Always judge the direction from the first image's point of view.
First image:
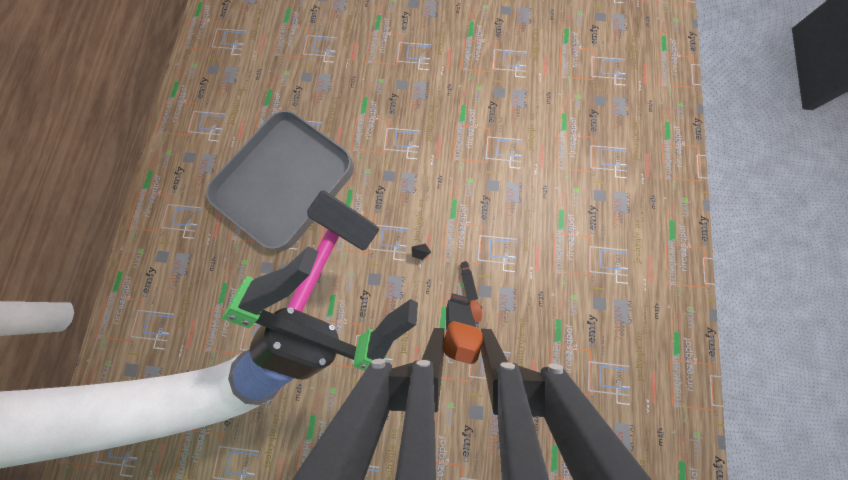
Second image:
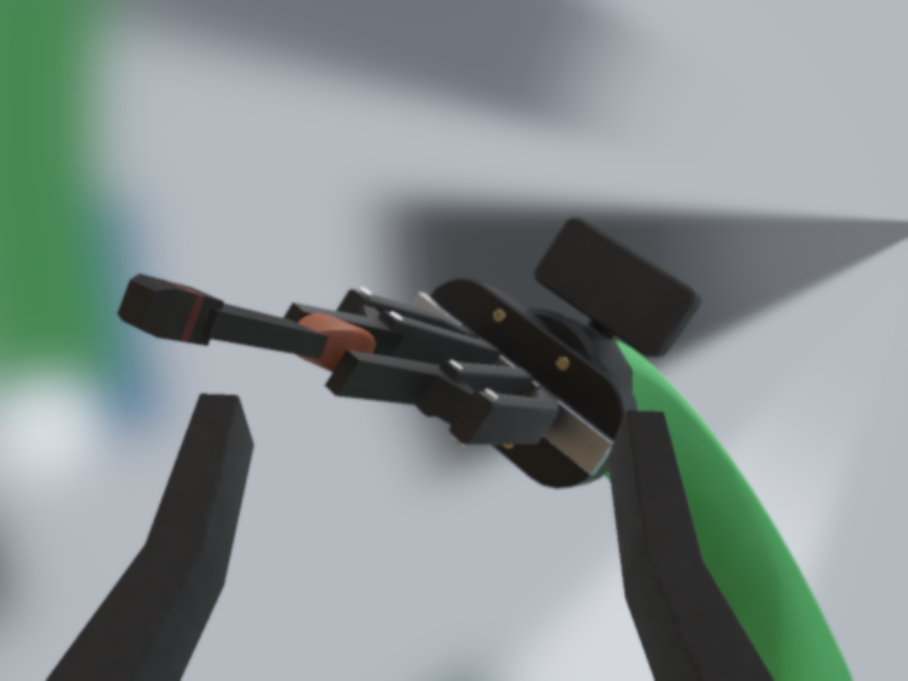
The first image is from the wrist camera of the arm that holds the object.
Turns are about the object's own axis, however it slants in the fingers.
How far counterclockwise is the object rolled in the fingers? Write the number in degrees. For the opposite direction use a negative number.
-15
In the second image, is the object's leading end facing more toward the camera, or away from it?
toward
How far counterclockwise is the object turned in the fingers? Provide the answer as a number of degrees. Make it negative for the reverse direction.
-15
